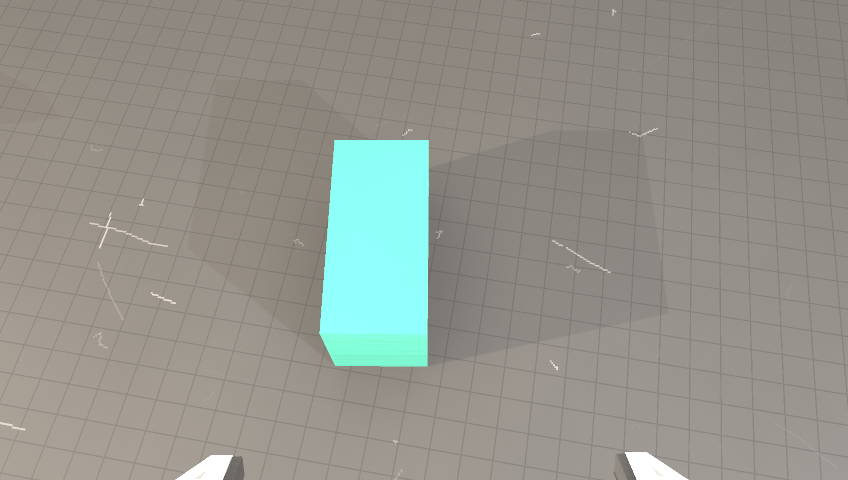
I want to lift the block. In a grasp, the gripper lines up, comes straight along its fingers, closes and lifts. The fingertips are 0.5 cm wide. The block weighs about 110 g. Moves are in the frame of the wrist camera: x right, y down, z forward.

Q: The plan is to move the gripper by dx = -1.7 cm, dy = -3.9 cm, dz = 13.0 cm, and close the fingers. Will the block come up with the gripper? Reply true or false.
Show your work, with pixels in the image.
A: Open fingertips: (289, 254) and (477, 252)
Their height above the table: 2.1 cm
Way in: clear.
The fingers overlap it by 3.2 cm from their tips.
Width at the pads: 3.5 cm
Once gripped, the pads press on it head-on.
Weight: about 110 g
Center of mass: (381, 254)
The pads can hold that.
Answer: true
